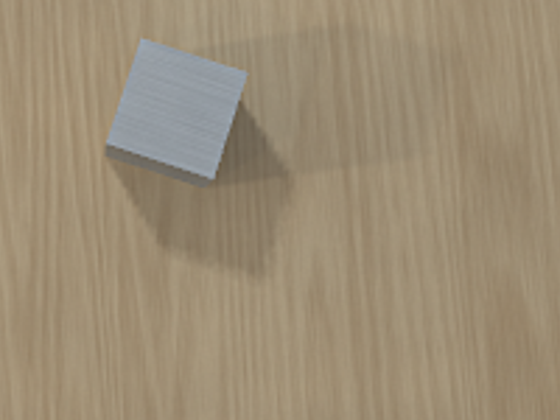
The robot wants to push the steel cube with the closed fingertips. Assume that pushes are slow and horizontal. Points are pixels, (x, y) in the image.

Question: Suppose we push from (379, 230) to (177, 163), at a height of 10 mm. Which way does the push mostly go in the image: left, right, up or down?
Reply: left

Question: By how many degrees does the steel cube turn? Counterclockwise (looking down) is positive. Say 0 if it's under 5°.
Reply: -39
